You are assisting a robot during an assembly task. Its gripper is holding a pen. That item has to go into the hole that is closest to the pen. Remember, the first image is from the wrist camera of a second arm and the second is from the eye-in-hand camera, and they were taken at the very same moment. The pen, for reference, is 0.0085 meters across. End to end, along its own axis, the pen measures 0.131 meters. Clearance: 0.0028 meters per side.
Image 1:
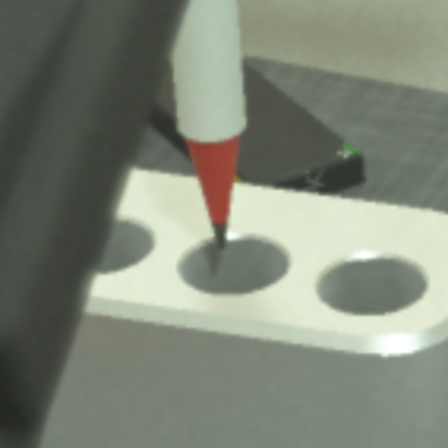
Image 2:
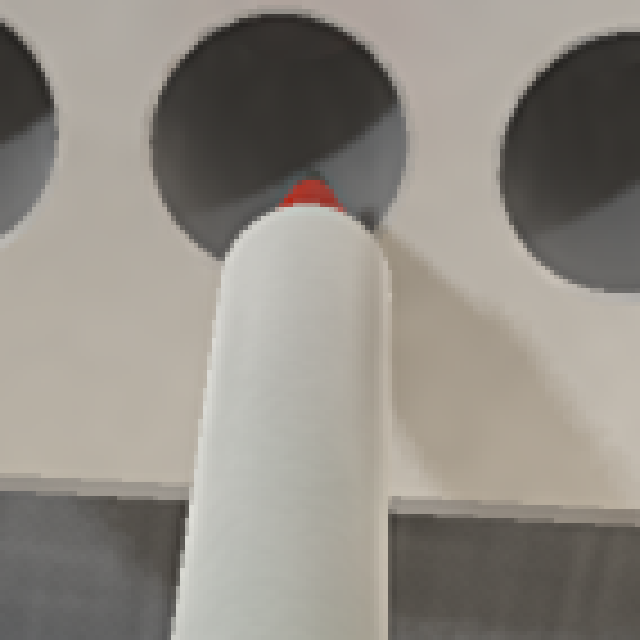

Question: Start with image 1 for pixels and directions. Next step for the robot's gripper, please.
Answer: It's lined up and straight, so push it straight in.
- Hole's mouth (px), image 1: (234, 263)
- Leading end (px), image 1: (221, 248)
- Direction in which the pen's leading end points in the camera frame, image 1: [-0.05, 0.86, 0.51]
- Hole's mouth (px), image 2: (277, 149)
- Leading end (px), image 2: (313, 177)
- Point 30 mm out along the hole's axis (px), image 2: (260, 333)
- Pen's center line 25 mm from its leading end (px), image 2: (302, 330)
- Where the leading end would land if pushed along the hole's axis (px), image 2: (314, 169)
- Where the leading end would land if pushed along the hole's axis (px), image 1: (222, 257)
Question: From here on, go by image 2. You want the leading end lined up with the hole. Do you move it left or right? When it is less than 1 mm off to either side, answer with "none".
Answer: Left
